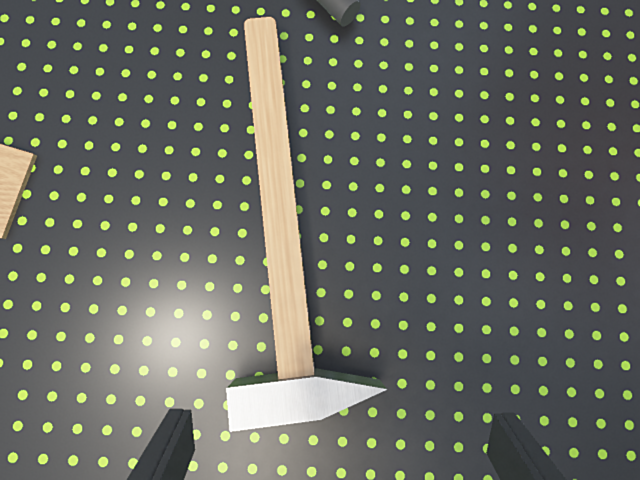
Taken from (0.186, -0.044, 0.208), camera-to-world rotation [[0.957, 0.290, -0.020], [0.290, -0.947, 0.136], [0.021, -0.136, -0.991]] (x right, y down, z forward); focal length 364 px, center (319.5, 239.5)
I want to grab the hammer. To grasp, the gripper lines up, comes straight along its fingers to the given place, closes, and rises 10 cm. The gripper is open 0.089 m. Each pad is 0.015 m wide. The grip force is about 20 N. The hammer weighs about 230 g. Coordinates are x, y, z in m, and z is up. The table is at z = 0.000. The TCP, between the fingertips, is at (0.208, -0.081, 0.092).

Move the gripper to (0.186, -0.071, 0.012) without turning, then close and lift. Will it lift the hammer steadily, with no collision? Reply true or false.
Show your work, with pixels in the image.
Open fingertips: (209, 338) and (380, 340)
Their height above the table: 0.012 m
Way in: clear.
The fingers overlap it by 0.006 m from their tips.
Width at the pads: 0.019 m
Once gripped, the pads press on it about 10° from head-on.
Weight: about 230 g
Center of mass: (291, 363)
The pads can hold that.
Answer: true

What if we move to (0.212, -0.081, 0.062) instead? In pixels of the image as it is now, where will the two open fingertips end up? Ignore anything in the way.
(231, 402) and (463, 405)

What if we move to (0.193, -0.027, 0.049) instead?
(236, 254) and (439, 258)
